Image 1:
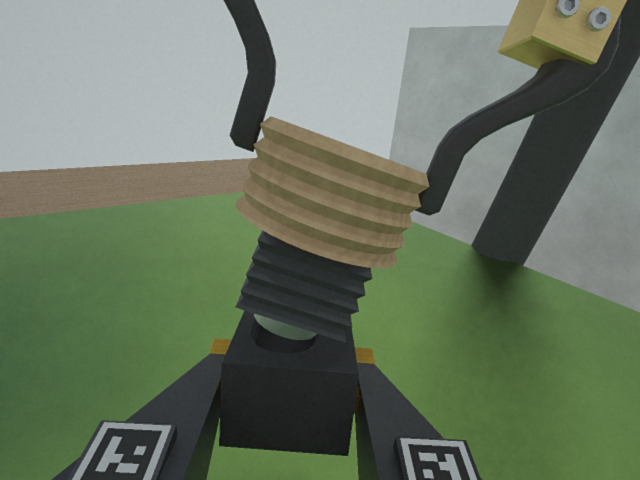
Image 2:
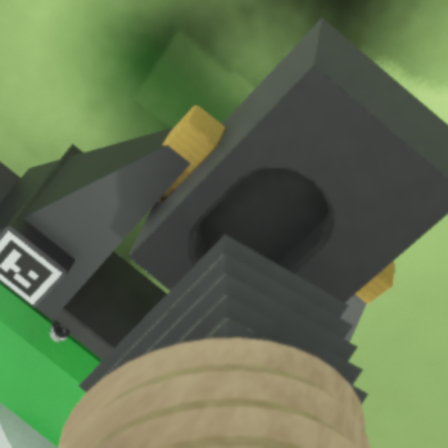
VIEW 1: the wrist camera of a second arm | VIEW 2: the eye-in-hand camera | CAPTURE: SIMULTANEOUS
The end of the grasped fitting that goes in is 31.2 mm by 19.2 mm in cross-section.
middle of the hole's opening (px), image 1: (286, 326)
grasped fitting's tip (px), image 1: (286, 312)
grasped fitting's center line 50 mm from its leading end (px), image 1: (347, 146)
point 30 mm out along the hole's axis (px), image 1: (292, 238)
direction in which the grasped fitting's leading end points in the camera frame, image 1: [-0.34, 0.91, 0.23]
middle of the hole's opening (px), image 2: (259, 234)
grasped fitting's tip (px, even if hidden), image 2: (209, 312)
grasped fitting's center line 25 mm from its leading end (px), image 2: (211, 441)
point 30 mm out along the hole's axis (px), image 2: (233, 344)
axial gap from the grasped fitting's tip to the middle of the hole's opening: 11 mm
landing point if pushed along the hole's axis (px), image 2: (220, 274)
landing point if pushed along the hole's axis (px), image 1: (284, 346)
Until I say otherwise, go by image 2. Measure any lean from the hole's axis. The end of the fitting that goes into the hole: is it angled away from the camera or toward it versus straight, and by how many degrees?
Toward the camera, 6.2°
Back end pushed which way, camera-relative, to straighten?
Toward the camera.
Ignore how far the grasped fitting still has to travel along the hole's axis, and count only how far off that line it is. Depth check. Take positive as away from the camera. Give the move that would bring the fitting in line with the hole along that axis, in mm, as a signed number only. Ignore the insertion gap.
-12
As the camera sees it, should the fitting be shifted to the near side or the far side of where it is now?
the near side
